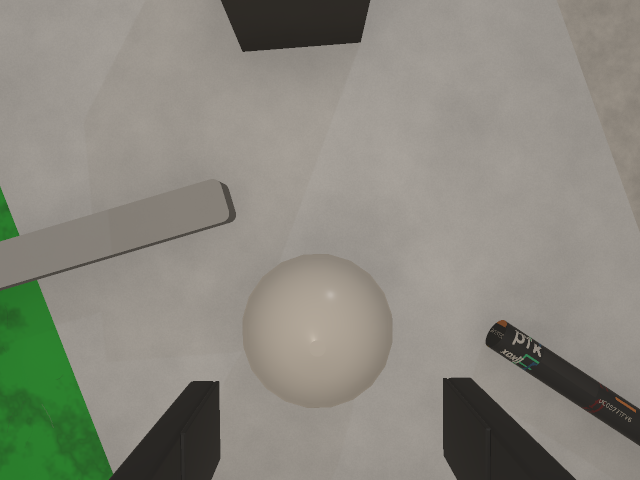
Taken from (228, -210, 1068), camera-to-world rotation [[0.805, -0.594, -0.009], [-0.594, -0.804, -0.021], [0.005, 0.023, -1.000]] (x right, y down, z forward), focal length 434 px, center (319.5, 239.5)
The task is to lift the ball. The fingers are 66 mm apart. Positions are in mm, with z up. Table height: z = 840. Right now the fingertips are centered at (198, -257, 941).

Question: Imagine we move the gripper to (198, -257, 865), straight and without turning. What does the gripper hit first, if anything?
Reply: The ball

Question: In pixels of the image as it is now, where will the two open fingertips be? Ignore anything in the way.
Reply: (256, 349) and (396, 347)

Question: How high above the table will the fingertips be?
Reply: 25 mm
